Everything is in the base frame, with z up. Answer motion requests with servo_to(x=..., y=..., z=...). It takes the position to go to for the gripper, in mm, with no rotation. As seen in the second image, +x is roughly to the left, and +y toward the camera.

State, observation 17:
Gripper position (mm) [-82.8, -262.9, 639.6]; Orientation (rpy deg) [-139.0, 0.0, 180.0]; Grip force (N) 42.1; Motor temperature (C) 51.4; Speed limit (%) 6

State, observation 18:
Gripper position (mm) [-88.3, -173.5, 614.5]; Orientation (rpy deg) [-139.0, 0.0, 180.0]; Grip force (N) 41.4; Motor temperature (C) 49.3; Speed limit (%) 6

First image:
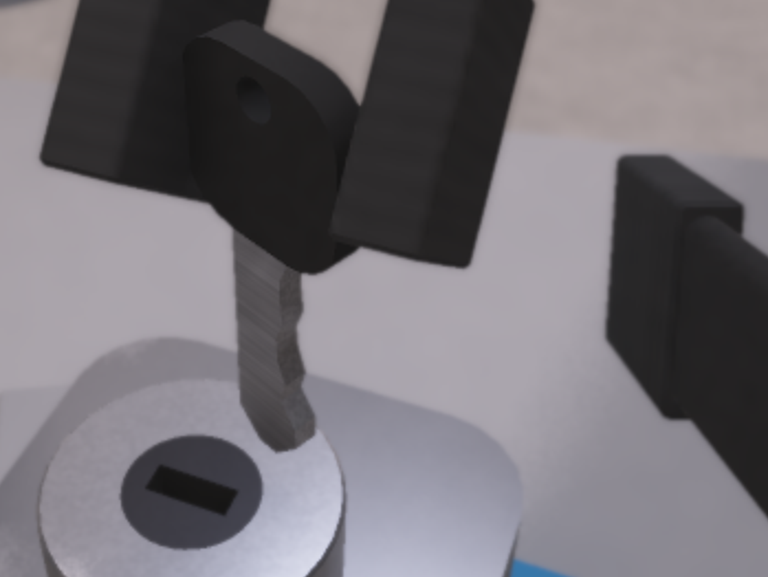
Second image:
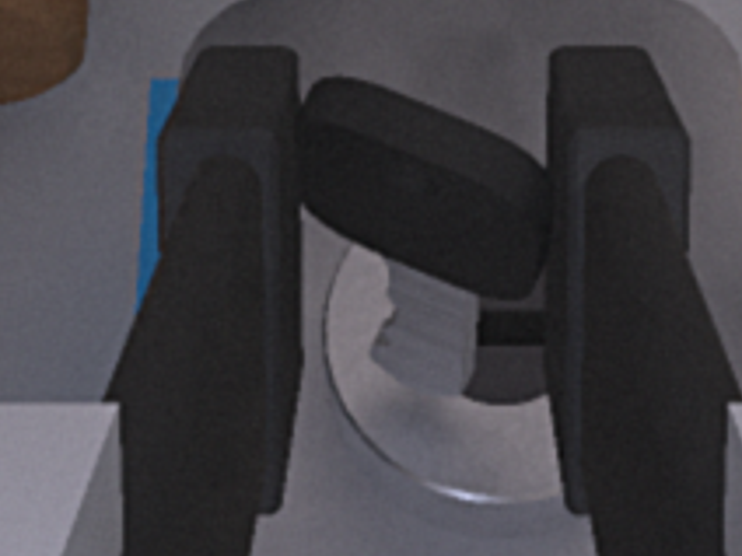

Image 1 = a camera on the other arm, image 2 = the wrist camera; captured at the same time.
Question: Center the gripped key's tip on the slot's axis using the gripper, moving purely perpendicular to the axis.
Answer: servo_to(x=-95.1, y=-179.5, z=614.5)

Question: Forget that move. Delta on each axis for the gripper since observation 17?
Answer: [-5.5, 89.4, -25.1]

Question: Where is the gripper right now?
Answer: [-88.3, -173.5, 614.5]

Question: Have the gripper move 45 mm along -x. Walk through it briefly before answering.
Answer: Now at [-88.3, -173.5, 614.5]
Move by [-45.0, 0.0, 0.0]
x: -88.3 - 45.0 = -133.3
y: -173.5 + 0.0 = -173.5
z: 614.5 + 0.0 = 614.5
Answer: servo_to(x=-133.3, y=-173.5, z=614.5)
